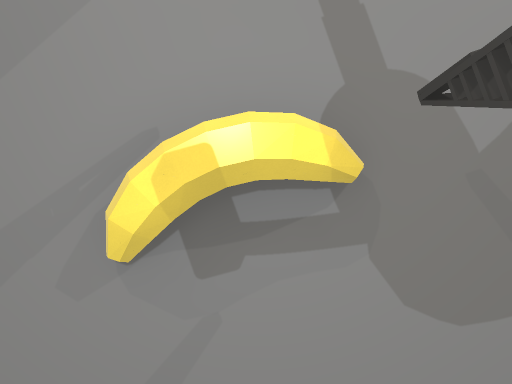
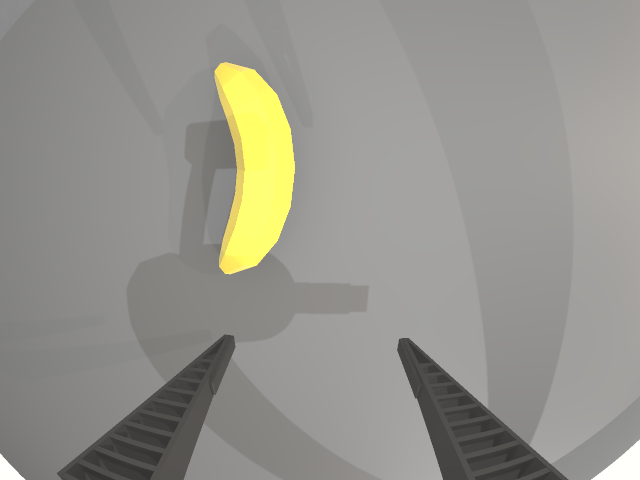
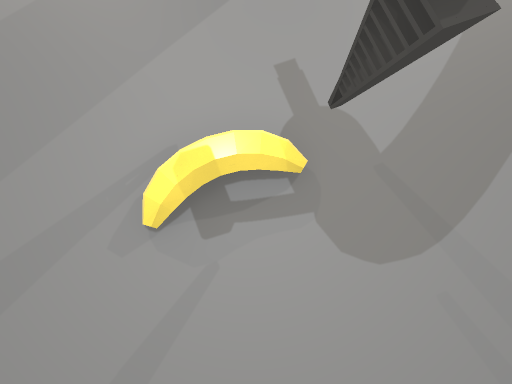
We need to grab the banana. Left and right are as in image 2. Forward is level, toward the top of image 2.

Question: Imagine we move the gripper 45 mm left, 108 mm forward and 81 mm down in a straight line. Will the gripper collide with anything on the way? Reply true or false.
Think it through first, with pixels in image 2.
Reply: Path of the gripper's tip: (316, 345) to (250, 132)
Height above the table: 62 mm to -19 mm
After 110 mm, a finger hits the table at (199, 164).
Answer: true
